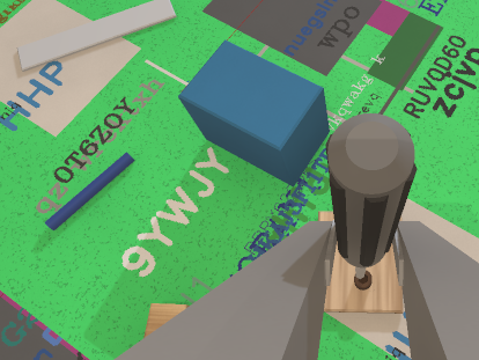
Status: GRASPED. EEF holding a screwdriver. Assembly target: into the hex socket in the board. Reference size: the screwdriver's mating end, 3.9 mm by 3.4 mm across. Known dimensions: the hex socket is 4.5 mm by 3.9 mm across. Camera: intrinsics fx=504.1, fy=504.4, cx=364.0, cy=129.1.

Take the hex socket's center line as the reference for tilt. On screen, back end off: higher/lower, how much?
Lower, 2°
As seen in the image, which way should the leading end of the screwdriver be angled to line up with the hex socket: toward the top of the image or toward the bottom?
bottom
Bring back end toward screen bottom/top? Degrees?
Toward screen top, 2°
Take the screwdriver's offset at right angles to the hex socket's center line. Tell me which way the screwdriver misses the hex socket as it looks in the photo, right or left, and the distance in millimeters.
Left, 1.2 millimeters
